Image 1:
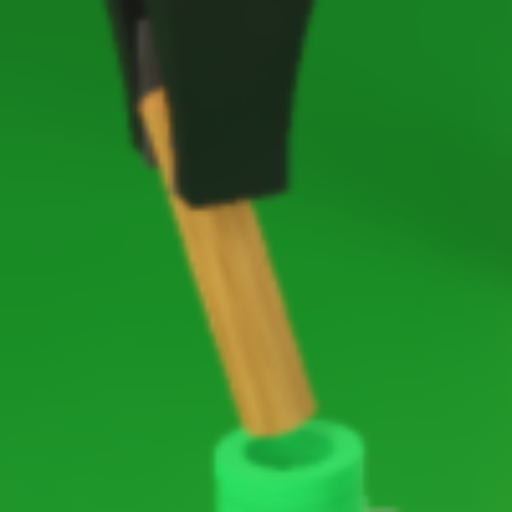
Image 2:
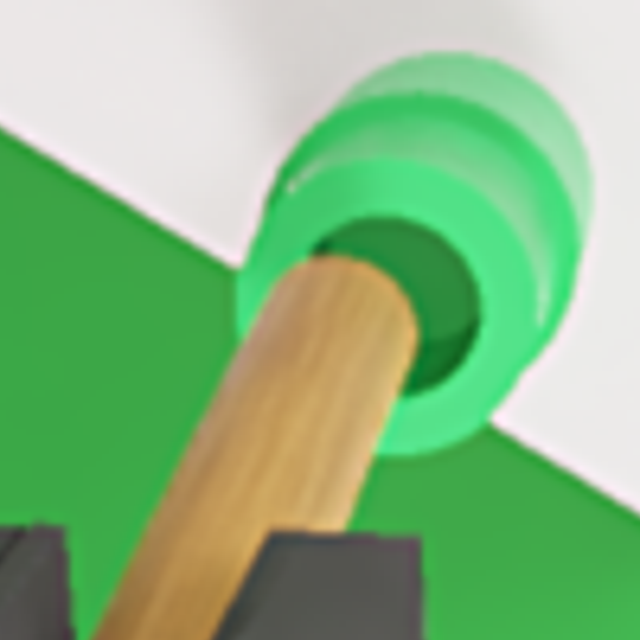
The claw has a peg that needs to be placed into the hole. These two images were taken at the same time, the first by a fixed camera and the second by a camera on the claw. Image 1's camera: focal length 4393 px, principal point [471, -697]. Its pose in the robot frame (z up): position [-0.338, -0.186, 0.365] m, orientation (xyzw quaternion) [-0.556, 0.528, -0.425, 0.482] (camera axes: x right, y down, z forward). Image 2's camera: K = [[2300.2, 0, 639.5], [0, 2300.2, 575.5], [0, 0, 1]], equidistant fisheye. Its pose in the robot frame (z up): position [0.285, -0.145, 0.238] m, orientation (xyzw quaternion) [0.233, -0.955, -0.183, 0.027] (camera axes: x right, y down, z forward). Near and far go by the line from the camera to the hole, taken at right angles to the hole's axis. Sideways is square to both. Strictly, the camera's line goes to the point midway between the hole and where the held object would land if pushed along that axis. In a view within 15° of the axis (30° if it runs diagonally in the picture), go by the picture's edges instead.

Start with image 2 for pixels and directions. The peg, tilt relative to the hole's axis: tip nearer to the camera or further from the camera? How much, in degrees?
nearer, 14°

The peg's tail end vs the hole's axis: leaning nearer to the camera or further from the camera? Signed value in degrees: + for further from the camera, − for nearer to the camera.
14

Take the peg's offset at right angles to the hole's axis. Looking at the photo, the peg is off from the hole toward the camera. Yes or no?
No

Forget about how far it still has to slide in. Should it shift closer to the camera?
Yes

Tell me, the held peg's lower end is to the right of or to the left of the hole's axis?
left

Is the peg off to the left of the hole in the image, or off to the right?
It's off to the left.
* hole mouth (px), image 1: [288, 449]
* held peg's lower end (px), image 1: [279, 417]
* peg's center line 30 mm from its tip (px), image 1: [223, 240]
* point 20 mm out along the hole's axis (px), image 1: [283, 326]
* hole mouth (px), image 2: [386, 308]
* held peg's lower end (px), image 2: [338, 327]
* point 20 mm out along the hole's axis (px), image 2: [344, 386]
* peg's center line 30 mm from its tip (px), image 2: [231, 561]
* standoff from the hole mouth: 4.2 mm
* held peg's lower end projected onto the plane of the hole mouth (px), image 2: [347, 312]
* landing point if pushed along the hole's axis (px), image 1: [280, 442]
